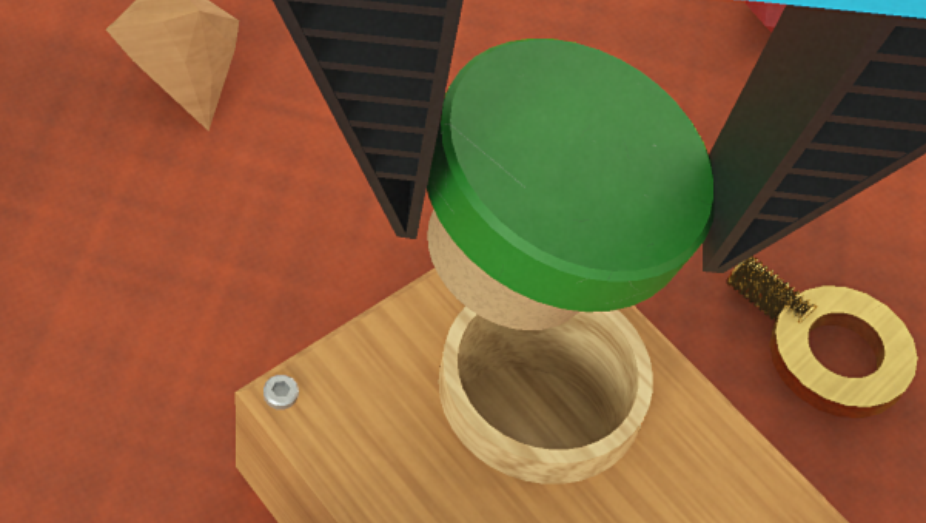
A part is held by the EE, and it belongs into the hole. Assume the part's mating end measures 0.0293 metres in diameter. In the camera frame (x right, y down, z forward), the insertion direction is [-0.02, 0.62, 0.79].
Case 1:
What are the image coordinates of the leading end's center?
[511, 252]

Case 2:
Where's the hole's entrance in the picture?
[547, 367]

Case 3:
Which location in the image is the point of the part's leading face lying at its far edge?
[529, 186]

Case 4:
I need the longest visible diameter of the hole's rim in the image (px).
184 px

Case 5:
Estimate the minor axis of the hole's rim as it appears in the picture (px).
154 px

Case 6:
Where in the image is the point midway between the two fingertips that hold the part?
[561, 201]

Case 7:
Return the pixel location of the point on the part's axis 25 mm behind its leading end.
[576, 160]

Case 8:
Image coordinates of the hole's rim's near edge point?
[527, 445]

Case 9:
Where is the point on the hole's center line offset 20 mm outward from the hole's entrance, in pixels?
[567, 302]

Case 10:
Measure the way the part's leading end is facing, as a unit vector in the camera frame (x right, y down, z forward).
[-0.24, 0.58, 0.78]

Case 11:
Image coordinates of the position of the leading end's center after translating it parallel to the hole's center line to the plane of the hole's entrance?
[488, 345]

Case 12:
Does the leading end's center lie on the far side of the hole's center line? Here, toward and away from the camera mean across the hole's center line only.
yes

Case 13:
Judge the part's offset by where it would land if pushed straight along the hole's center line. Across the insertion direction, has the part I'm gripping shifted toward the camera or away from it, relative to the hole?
It has shifted away from the camera.

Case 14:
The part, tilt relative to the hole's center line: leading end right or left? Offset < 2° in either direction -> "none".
left

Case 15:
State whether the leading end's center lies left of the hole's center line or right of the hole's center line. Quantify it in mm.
left, 10 mm

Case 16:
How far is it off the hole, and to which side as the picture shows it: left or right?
10 mm to the left
